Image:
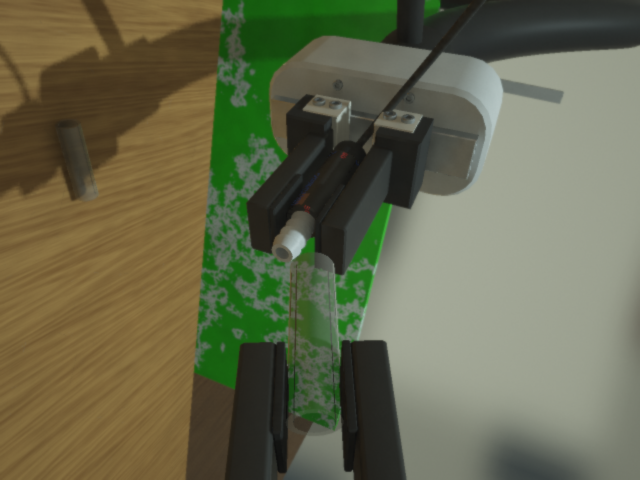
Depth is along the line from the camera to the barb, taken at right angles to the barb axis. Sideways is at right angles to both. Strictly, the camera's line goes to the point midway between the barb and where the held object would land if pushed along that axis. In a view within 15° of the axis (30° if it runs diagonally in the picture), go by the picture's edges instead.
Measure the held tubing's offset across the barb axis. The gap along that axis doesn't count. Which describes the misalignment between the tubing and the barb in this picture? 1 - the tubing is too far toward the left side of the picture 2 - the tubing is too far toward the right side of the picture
2

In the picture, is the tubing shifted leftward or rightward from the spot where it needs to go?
It's shifted rightward.

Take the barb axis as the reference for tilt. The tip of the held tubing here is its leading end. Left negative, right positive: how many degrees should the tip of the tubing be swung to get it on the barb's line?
22.7°

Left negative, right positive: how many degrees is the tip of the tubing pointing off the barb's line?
-22.7°

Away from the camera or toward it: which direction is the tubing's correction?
Away from the camera.

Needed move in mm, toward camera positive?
-6.2 mm

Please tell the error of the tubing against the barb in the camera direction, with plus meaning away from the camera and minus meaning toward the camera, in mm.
-6.2 mm
